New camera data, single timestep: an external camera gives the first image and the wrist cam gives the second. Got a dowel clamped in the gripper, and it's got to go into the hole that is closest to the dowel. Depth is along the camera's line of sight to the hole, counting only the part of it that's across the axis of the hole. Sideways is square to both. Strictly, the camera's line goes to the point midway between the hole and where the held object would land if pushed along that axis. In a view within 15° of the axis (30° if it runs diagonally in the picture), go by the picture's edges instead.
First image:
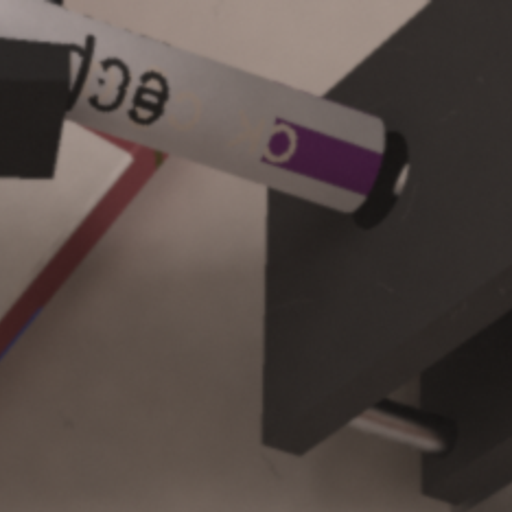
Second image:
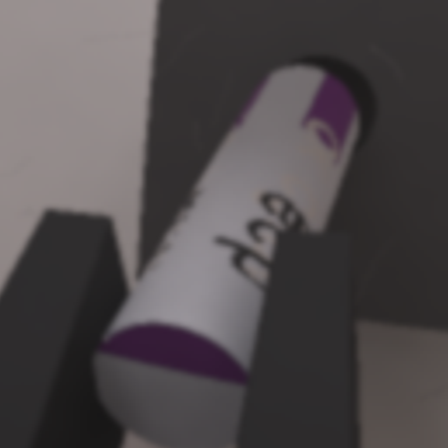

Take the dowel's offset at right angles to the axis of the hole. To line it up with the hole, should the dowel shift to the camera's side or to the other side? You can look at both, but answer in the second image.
the camera's side

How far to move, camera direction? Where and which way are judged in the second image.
0.9 mm toward the camera.

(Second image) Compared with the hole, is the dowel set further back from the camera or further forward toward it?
Further back

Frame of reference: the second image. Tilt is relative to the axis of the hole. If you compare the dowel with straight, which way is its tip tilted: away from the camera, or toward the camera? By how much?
Toward the camera, 6.8 degrees

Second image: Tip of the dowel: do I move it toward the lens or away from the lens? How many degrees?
Away from the lens, 6.8°

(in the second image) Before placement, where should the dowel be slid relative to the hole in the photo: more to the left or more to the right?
It should be slid more to the right.

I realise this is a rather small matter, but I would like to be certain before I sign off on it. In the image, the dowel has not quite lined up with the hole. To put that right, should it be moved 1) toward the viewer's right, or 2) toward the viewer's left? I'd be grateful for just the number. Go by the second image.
1

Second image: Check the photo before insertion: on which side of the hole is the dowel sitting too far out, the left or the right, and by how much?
The left, 1.4 mm
